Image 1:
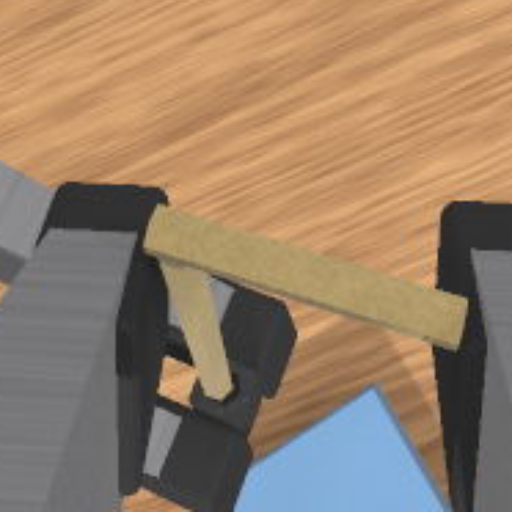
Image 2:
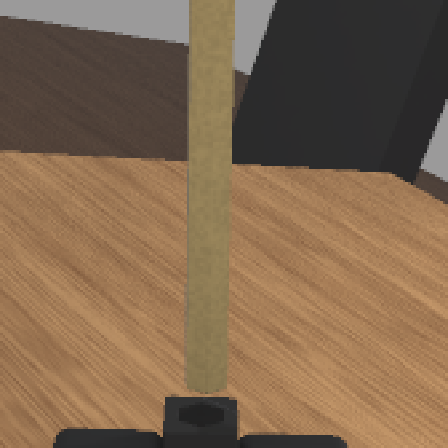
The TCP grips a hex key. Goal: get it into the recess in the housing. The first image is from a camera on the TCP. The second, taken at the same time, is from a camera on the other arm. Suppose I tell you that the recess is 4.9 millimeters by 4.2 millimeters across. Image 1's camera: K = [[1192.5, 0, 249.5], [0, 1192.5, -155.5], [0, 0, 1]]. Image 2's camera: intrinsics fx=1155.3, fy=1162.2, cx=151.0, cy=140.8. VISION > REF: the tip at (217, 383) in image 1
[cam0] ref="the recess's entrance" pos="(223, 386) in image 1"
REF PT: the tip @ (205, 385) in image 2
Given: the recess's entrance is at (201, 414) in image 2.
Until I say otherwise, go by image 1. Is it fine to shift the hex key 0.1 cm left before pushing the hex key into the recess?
No. That move goes the wrong way. Turn the hex key 5.3° clockwise, as seen from its tail end. Move the hex key 0.1 cm right. Then guide it straight in.
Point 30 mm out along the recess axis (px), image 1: (210, 339)
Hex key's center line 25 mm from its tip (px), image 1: (206, 343)
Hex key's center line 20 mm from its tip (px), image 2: (209, 169)
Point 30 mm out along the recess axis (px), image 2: (205, 89)
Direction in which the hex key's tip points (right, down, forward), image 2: [0.00, 0.98, 0.22]
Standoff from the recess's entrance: 0.3 cm
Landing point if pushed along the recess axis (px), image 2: (205, 417)
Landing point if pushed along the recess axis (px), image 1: (218, 387)
